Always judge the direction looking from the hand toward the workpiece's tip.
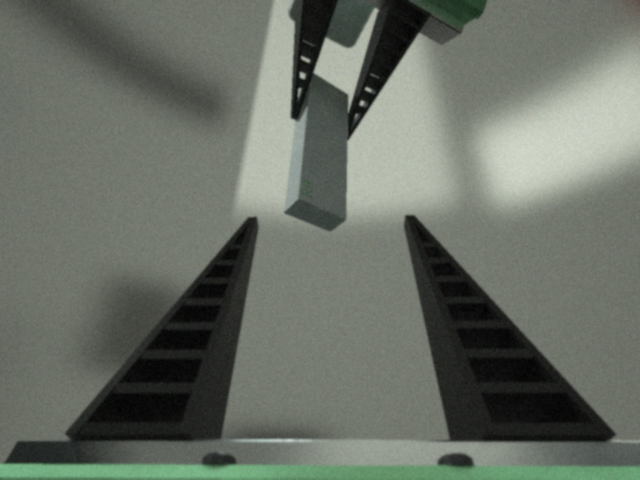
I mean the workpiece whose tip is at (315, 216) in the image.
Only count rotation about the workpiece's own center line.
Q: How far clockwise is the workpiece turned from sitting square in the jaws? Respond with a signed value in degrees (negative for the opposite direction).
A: -9
